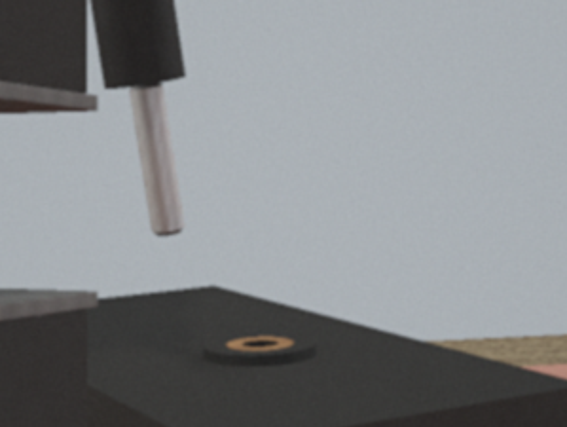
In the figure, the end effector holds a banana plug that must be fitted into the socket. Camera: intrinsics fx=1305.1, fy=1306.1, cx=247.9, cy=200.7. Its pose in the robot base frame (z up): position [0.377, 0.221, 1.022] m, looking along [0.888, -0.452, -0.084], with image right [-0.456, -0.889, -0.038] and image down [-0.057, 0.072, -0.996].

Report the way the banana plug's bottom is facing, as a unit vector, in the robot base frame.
[0.03, -0.13, -0.99]

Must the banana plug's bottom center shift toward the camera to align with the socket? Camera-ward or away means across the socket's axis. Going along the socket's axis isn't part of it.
No

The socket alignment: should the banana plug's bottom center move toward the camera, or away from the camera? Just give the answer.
Away

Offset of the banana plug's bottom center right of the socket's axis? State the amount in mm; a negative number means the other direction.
-10.5

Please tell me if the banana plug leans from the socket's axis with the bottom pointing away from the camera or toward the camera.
Away

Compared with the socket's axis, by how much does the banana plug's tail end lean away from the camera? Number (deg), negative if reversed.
-5

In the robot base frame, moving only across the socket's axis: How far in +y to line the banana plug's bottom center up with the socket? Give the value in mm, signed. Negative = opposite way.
-12.1

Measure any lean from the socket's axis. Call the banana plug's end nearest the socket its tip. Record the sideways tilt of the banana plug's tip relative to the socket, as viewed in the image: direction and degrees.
Right, 6°

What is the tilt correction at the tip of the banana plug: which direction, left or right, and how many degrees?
Left, 6°

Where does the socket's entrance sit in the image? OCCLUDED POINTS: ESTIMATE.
(260, 343)

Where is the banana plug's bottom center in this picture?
(169, 233)

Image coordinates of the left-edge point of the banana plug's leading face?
(157, 235)

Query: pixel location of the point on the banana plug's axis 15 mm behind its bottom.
(149, 107)

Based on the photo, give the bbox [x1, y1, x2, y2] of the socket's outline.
[241, 340, 278, 347]

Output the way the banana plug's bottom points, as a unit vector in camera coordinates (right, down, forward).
[0.14, 0.98, 0.17]

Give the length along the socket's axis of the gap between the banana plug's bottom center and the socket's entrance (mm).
14.9

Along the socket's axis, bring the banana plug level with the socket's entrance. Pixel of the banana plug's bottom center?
(174, 357)

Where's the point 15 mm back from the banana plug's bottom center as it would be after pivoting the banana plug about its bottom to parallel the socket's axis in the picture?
(163, 106)
